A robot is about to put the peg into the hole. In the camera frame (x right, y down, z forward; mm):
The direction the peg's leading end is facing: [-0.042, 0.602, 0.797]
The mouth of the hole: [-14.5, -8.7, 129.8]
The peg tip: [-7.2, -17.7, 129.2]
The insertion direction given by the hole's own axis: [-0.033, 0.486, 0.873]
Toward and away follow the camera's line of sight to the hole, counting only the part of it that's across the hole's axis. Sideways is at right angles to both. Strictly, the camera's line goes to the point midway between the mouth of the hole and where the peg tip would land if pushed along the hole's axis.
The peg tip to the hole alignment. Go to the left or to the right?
Left

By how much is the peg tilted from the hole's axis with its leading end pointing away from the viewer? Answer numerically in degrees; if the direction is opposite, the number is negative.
-8

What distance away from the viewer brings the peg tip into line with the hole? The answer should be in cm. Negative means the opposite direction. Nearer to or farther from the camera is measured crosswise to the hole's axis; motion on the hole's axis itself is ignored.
-0.7

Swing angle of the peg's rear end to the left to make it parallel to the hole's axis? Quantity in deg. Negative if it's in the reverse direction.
1
